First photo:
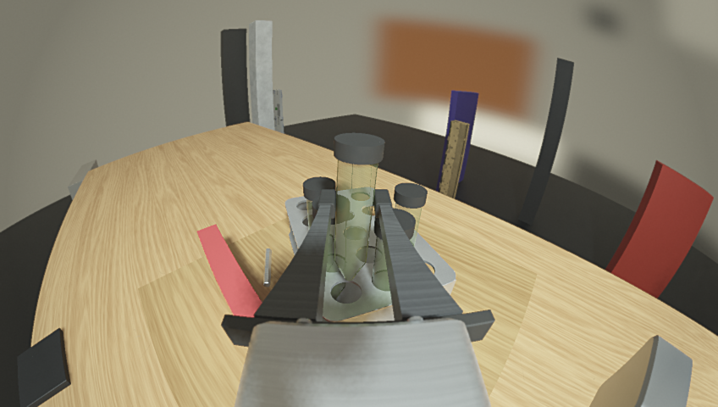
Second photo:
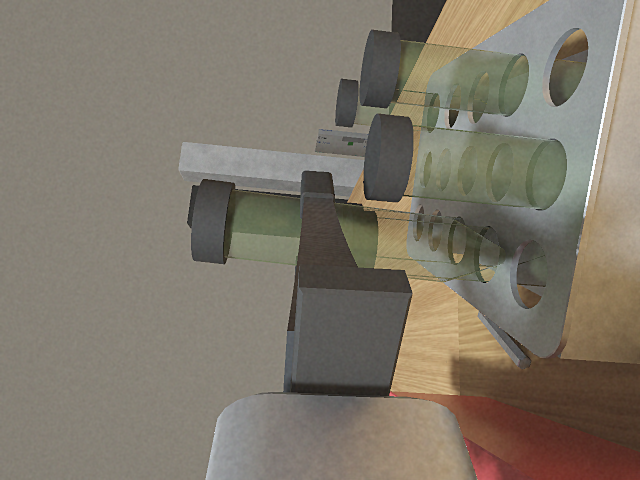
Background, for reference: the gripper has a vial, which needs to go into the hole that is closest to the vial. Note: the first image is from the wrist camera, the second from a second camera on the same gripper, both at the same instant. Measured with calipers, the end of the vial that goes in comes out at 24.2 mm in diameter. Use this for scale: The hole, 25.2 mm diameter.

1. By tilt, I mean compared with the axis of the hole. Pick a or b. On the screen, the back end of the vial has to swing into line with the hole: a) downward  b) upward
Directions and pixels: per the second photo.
a
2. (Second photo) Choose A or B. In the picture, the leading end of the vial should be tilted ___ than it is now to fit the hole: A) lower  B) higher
B
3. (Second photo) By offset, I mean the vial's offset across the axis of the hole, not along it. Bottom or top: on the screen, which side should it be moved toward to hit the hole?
bottom
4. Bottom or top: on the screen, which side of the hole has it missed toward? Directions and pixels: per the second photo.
top
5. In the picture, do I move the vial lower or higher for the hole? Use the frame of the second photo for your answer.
Move it lower in the picture.
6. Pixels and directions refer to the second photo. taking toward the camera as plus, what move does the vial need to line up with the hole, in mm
+5.4 mm
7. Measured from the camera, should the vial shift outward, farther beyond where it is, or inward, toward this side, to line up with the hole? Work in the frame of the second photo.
Inward
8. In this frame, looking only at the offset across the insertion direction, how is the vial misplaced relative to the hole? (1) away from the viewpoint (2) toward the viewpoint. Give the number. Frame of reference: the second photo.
1
